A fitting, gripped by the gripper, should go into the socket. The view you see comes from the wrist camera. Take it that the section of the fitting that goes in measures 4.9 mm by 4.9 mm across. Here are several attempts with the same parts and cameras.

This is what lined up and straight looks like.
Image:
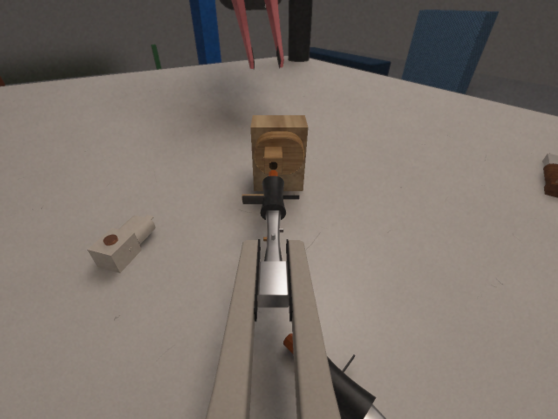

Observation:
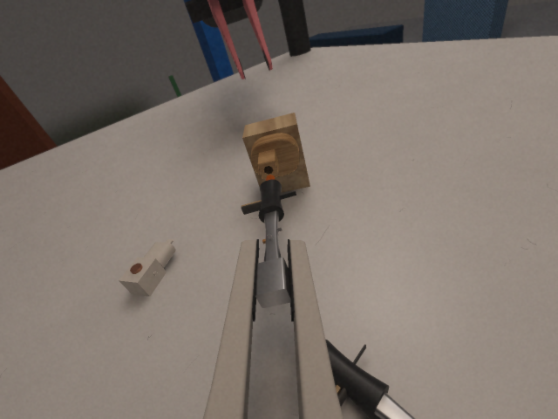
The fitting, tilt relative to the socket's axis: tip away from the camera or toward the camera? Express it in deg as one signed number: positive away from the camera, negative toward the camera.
+3

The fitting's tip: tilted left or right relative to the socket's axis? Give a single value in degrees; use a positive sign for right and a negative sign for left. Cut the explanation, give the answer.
-1

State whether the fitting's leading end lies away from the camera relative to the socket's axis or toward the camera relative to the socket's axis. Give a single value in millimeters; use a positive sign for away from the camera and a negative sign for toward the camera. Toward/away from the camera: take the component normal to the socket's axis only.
-0.7

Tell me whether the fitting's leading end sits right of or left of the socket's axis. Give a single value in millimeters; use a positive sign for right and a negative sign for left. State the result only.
+1.2

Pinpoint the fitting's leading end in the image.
(270, 178)

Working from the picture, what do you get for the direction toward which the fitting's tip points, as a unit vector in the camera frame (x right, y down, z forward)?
[-0.02, -0.56, 0.83]

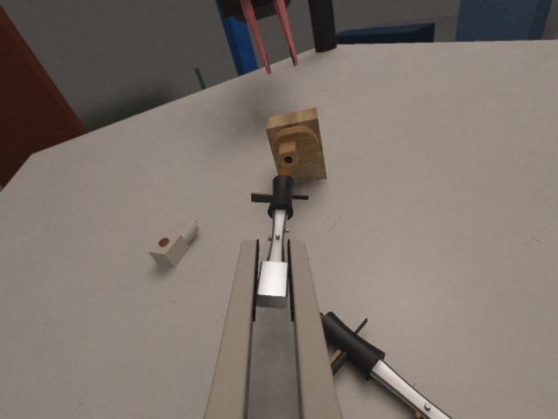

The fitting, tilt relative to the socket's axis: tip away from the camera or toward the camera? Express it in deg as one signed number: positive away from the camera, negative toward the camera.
0

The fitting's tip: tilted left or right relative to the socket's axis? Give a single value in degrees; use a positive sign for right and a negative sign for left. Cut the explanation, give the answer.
0

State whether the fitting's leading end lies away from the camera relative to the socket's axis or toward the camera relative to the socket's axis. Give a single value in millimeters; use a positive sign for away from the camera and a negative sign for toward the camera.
-5.4

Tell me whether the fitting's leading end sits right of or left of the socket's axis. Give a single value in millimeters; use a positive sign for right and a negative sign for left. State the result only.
-1.6

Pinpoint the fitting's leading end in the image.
(284, 172)

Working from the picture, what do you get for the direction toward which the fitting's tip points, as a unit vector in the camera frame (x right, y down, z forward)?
[0.08, -0.61, 0.78]

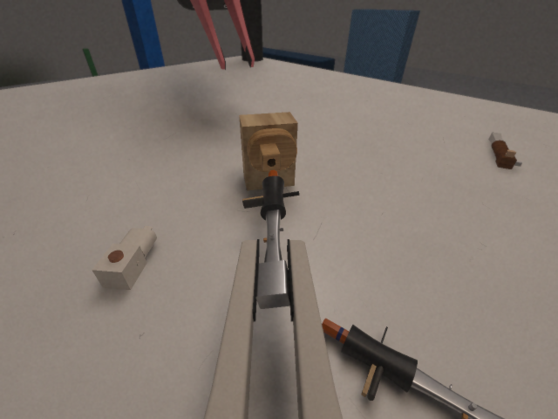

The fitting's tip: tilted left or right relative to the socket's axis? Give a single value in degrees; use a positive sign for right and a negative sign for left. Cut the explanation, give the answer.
+10

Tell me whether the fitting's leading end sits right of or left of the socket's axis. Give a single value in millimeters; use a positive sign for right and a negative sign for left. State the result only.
-1.4

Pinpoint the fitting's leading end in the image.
(273, 173)

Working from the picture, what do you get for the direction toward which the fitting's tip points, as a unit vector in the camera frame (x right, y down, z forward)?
[0.00, -0.60, 0.80]

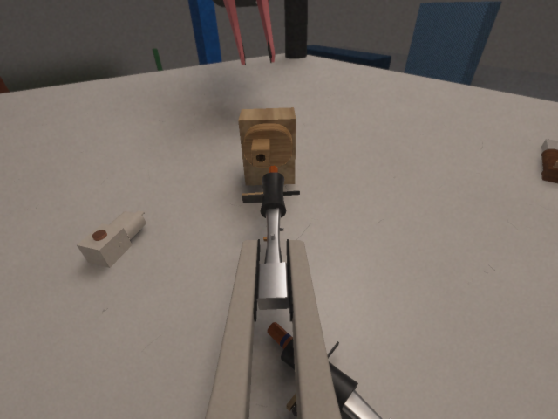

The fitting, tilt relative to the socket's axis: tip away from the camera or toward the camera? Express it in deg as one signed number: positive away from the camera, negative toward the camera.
-3

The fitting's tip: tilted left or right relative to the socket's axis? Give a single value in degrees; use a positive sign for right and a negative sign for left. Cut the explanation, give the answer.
0

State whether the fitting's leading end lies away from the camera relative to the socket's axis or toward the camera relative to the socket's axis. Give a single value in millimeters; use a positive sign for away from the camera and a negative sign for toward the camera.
+0.7

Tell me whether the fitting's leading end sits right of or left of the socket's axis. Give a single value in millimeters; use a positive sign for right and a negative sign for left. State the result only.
+7.2

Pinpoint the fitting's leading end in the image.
(273, 169)

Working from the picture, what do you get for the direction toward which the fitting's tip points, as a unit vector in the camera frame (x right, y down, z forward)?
[0.00, -0.65, 0.76]

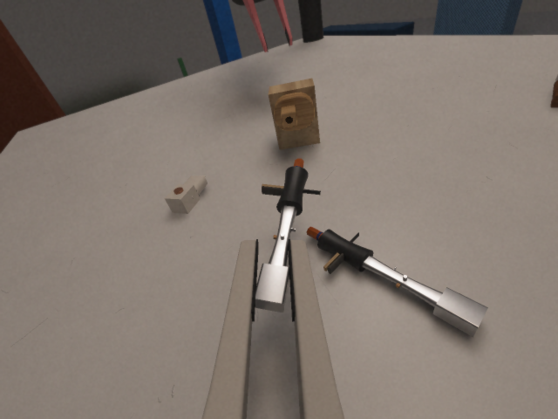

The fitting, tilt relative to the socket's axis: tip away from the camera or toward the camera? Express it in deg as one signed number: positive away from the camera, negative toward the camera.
-6

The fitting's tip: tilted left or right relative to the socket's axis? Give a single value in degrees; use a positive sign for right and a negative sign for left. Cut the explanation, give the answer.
+10

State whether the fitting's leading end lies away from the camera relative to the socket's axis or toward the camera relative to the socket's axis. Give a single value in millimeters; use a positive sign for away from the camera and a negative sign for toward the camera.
-2.7

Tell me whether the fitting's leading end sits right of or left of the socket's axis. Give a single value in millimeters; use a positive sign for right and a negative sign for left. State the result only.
+4.9

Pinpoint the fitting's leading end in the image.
(299, 161)

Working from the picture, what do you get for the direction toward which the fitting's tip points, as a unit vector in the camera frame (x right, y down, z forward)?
[0.19, -0.71, 0.68]

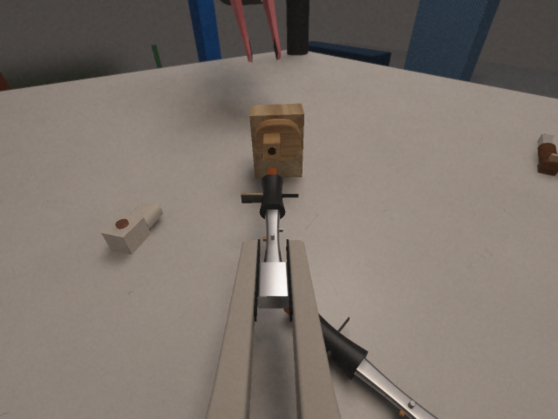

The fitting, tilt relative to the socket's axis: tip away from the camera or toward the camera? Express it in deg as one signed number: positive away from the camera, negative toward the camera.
-1

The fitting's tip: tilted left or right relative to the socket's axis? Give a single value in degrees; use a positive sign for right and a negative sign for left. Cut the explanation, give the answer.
0

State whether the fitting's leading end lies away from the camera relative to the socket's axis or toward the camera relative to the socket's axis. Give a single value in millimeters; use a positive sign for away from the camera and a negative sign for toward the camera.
+1.4

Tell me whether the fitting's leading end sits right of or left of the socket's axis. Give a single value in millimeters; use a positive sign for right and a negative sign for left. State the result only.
+0.1

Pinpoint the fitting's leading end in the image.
(271, 171)

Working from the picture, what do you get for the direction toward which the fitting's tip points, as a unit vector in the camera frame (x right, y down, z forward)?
[-0.01, -0.62, 0.78]

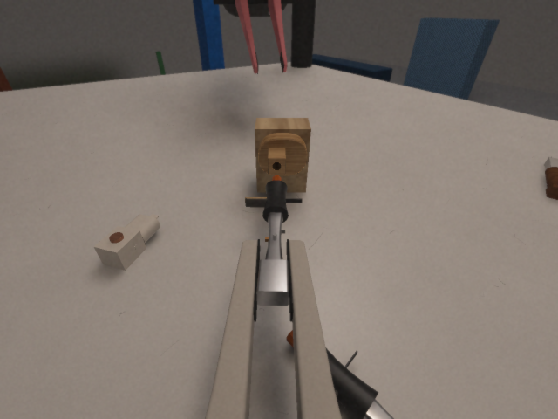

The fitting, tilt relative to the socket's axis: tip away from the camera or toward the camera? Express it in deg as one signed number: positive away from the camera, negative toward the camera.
+2

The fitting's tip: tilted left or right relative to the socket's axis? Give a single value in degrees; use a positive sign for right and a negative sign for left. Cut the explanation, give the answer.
+1

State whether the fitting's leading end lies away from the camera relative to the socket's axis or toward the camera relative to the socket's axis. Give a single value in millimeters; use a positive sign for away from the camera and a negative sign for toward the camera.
+2.0

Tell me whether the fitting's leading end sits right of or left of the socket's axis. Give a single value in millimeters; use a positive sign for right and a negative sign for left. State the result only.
0.0

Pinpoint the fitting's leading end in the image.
(276, 178)

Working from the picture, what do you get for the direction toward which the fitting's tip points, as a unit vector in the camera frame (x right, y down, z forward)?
[0.03, -0.56, 0.83]
